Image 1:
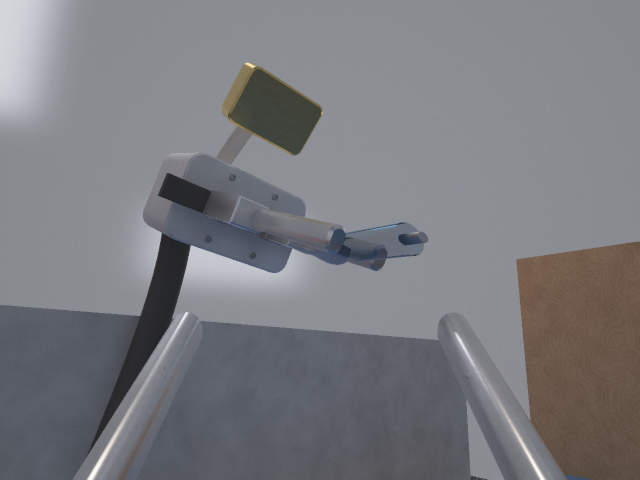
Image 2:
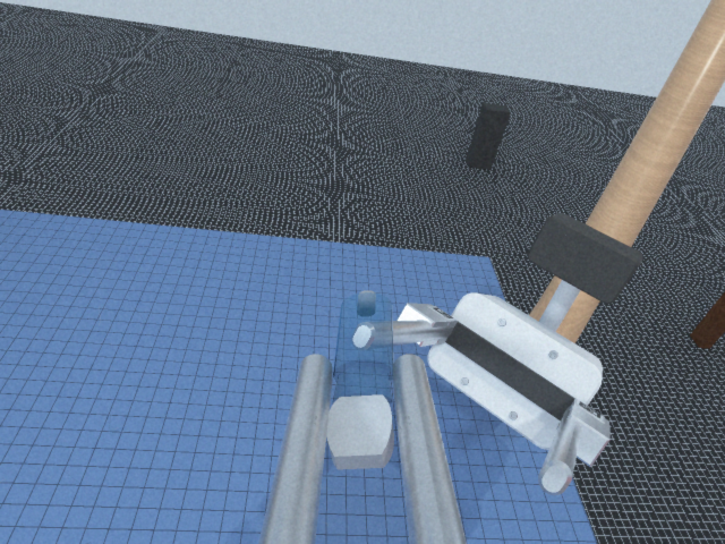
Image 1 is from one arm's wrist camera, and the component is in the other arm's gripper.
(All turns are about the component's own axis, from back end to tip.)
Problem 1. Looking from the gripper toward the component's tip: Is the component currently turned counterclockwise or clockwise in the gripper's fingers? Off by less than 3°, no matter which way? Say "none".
Counterclockwise

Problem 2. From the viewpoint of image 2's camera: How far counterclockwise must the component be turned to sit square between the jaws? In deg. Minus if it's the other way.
-7

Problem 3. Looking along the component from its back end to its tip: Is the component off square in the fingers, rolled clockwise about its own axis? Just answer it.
No
